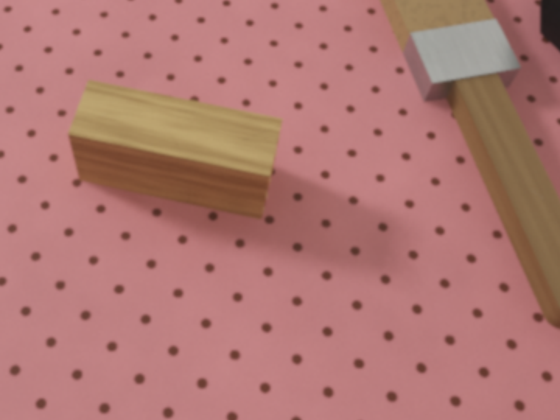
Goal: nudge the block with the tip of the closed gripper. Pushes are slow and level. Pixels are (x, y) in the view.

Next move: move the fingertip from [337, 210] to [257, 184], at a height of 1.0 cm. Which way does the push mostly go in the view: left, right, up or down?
left

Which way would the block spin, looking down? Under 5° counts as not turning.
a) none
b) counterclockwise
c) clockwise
a
